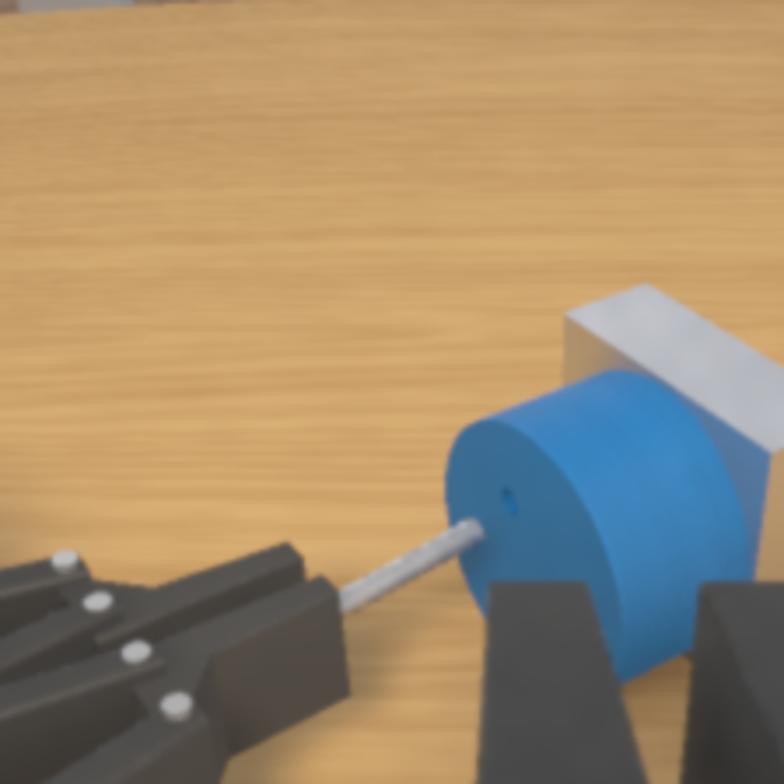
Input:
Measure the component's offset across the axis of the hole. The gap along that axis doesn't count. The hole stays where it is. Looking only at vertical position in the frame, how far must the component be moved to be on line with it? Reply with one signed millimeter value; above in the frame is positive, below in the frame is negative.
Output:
+2.3 mm
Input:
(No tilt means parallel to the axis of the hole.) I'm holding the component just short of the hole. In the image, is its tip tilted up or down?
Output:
Up
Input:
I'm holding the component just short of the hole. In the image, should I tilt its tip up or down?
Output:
Down
